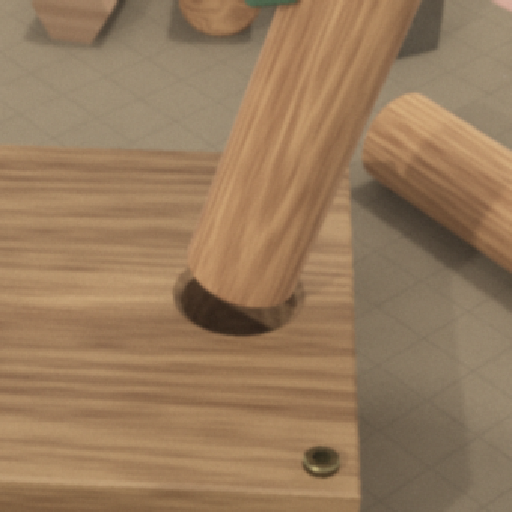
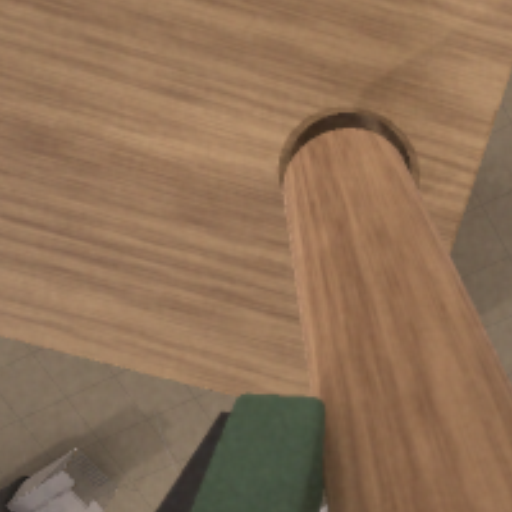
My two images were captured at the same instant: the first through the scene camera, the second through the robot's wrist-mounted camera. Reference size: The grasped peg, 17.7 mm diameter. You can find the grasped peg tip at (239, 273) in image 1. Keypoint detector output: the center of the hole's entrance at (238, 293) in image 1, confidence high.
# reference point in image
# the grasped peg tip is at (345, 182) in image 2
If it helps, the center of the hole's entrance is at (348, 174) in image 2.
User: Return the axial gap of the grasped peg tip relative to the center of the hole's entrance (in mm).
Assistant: 3.9 mm
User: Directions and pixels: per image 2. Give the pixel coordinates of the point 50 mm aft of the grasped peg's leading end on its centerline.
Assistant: (424, 439)
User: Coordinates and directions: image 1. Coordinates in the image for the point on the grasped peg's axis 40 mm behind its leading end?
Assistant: (326, 58)
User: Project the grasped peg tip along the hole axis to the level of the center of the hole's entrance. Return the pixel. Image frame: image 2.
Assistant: (348, 173)
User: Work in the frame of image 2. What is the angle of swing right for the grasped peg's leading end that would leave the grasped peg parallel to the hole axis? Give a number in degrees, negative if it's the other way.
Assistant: +15.5
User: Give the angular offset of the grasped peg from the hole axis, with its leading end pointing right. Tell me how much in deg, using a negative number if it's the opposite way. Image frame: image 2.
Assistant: -15.5
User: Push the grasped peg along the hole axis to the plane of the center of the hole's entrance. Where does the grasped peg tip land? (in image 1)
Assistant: (238, 292)
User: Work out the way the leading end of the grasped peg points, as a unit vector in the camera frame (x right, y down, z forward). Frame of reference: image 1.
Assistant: [-0.26, 0.67, 0.69]
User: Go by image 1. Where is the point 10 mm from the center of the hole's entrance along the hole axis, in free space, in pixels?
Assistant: (241, 242)
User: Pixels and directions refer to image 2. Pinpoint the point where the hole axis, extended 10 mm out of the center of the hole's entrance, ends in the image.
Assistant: (339, 201)
